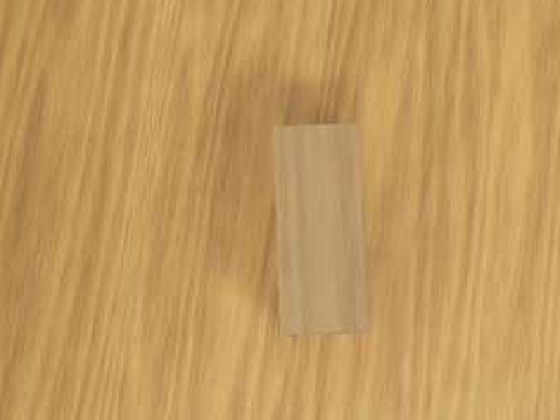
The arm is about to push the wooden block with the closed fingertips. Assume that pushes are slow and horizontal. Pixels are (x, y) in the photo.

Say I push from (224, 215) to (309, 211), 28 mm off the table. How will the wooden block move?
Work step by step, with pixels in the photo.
In the photo, it goes mostly right.
The center of mass is at (320, 234).
The push's line passes above the center of mass.
Pushing right, above the center of mass, turns it clockwise.
Answer: It slides, and turns clockwise by about 25° (seen from above).
